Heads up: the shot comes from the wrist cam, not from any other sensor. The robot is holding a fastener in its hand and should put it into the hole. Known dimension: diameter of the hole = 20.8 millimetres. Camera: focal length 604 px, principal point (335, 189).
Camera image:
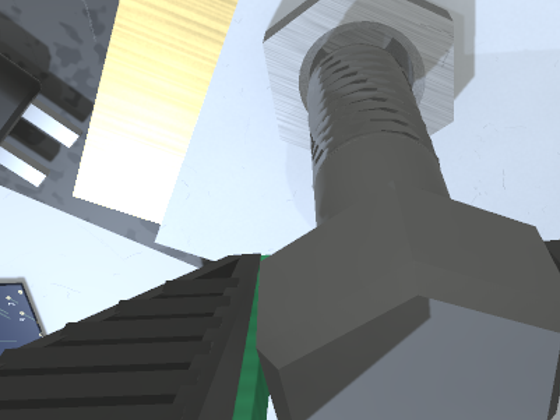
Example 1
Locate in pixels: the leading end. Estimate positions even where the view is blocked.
(357, 89)

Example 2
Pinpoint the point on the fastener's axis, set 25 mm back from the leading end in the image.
(372, 162)

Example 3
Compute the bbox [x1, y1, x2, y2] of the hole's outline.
[308, 31, 415, 131]

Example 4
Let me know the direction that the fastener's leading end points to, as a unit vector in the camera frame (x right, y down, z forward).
[-0.07, -0.60, 0.80]

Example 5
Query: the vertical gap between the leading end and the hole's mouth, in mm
1.9

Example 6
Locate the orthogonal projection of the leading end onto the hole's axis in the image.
(362, 87)

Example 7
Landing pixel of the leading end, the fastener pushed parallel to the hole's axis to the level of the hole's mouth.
(357, 85)

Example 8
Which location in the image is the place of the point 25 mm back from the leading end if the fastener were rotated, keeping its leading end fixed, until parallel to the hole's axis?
(364, 153)

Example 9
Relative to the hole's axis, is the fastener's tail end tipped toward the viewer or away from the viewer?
Away

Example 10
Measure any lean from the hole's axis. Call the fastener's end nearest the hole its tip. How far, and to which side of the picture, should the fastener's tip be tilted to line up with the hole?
3° to the right

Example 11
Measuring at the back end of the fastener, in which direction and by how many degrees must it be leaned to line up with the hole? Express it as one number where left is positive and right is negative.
+3°

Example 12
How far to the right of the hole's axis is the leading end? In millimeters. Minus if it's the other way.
-1.0

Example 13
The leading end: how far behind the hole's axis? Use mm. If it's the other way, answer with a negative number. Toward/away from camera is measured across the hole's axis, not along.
0.2

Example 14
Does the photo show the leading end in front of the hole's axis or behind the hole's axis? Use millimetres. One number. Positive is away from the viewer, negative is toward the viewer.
0.2
